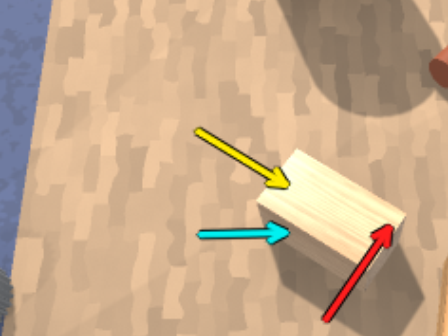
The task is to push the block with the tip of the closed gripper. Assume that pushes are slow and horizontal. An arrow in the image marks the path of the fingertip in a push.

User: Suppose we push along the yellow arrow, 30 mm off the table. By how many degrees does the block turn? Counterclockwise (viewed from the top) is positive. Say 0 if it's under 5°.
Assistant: 0

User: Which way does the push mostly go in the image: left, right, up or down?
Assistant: right

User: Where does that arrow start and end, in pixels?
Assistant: From (198, 131) to (285, 184)
